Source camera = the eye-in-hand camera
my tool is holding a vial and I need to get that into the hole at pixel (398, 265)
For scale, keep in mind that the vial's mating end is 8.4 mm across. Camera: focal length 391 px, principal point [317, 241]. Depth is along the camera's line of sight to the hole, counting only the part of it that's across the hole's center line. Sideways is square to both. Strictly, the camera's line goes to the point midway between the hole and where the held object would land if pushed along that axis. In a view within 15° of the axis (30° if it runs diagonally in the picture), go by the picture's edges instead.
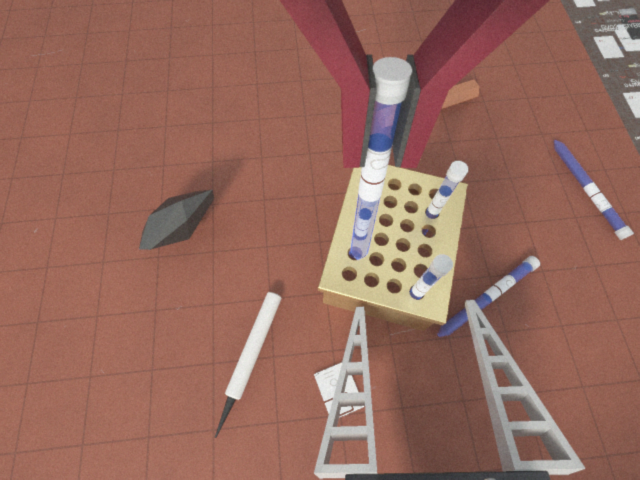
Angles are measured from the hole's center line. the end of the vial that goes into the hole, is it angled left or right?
right

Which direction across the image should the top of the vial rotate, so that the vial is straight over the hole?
Right

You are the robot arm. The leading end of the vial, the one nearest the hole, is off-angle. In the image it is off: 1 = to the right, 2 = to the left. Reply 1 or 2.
1

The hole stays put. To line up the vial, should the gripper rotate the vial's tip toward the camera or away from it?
Rotate the tip 8° away from the camera.

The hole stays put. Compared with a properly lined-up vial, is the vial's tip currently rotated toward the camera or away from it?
The tip is rotated 8° toward the camera.

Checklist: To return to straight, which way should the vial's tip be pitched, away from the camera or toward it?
The tip should be pitched 8° away from the camera.

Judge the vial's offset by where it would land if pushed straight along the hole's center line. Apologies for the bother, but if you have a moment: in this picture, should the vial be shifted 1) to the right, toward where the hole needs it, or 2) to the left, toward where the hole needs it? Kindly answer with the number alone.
1

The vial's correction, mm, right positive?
21.8 mm

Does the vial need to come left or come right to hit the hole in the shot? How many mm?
Right, 21.8 mm

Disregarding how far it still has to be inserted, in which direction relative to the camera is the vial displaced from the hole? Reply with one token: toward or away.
toward

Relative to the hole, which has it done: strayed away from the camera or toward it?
toward

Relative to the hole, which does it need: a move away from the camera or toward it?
away
